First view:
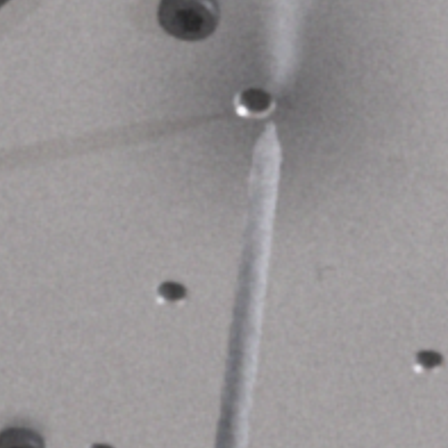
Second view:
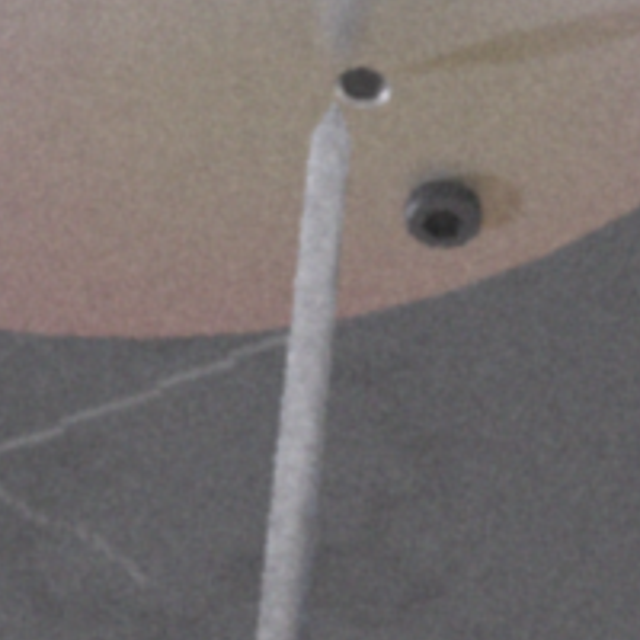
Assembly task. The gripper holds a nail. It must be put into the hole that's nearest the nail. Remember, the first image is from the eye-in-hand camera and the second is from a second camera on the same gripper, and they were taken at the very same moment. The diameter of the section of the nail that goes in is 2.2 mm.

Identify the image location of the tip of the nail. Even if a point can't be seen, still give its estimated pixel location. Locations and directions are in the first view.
(270, 121)
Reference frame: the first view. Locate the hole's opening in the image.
(254, 103)
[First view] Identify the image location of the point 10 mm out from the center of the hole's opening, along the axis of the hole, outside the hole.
(243, 191)
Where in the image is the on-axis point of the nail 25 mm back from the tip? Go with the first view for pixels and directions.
(238, 379)
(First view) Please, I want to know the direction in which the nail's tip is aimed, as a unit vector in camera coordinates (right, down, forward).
[0.03, -0.73, 0.68]
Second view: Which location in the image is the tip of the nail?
(334, 104)
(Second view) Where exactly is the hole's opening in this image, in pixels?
(362, 87)
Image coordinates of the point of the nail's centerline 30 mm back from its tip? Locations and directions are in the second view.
(297, 482)
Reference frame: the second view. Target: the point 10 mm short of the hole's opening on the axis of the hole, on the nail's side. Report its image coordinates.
(349, 208)
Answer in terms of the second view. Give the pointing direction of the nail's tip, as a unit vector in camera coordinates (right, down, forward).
[-0.02, -0.61, 0.79]
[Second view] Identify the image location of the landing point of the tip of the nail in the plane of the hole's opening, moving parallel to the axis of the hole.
(337, 83)
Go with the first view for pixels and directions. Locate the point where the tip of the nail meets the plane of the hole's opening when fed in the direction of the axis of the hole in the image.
(272, 106)
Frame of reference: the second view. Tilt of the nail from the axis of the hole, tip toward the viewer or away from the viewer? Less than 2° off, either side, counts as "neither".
Away
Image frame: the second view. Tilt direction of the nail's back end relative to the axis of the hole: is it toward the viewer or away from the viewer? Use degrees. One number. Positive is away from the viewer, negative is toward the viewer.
-4
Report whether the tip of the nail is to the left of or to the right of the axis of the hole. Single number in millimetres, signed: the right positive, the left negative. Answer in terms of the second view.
-1
